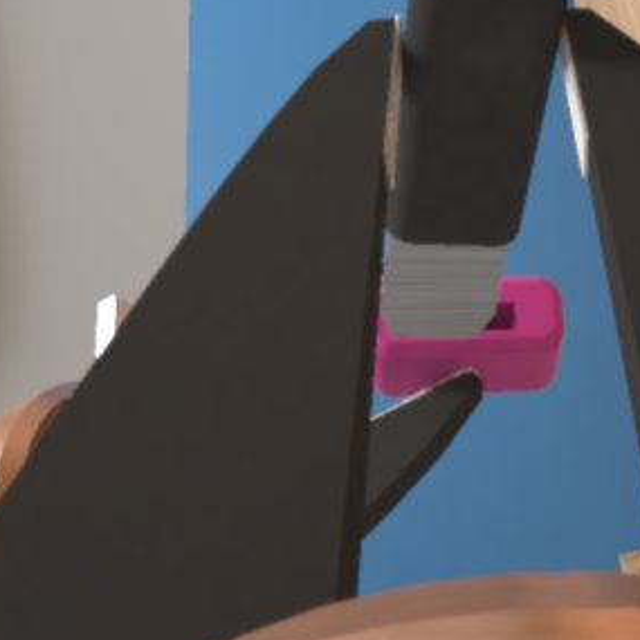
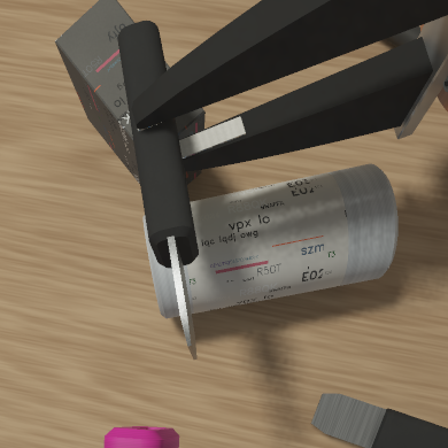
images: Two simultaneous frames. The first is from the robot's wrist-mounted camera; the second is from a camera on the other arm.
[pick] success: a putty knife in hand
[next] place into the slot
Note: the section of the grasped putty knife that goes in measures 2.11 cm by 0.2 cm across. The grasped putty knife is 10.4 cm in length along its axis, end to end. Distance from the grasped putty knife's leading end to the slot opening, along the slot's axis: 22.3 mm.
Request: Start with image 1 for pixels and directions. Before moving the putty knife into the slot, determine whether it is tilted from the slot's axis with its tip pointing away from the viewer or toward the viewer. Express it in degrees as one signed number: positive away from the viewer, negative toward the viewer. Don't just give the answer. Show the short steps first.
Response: Tip at [433, 335]
50 mm back along its center line: [464, 142]
If it were straight, that would be at [430, 202]
The difference has a component of 65.2 px away from the viewer
At about 5.73 px/mm, that's 65.2 / 5.73 = 11.4 mm
Its tail end leans asin(11.4 / 50) = 13° that way, so its tip points toward the viewer
So: -13
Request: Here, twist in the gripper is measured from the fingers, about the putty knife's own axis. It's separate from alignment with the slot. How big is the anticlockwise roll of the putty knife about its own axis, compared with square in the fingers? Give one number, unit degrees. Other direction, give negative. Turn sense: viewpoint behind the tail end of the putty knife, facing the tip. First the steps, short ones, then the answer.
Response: Across its tip, its midline runs from [390, 334] to [475, 336]
Square in the fingers, that would run from [390, 333] to [475, 337]
So it's rolled about 2° anticlockwise
So: 2
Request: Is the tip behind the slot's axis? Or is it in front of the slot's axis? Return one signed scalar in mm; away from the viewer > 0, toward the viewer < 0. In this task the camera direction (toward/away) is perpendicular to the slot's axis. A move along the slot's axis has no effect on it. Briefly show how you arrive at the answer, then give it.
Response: Image 1: tip at [433, 335], slot at [458, 317]
Image 2: tip at [192, 353], slot at [149, 428]
Let g be the gap along the axis, d the offset away from image 1's camera, and s the offset to the right in image 1
s ≈ -5.1 mm
In image 1 it looks -3.1 mm out along the axis: 0.38 g + 0.92 d + 0.03 s = -3.1
In image 2 it looks 22.1 mm out along the axis: 1.0 g + 0.01 d + 0.03 s = 22.1
Solving: g = 22.4 mm, d = -12.4 mm
So: -12.4
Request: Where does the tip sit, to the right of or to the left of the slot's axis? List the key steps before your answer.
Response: Tip at [433, 335], slot at [458, 317]
Gap along the axis ≈ 22.3 mm
Pushed straight in, it lands at [434, 379]
Its miss has a component of 24.3 px to the left
Scale that way ≈ 4.78 px/mm
Offset = 24.3 / 4.78 = 5.1 mm
So: left
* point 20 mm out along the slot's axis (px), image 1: [459, 275]
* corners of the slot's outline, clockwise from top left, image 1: [400, 306], [515, 301], [517, 329], [400, 334]
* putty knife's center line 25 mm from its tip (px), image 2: [179, 272]
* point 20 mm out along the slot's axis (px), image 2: [153, 361]
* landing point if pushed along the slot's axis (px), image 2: [188, 431]
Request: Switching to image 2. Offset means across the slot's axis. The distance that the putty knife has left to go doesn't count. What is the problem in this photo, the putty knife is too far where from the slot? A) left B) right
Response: B
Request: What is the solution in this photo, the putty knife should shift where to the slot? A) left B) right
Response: A
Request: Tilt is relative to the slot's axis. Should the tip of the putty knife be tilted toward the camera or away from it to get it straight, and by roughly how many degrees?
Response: Away from the camera, 8°
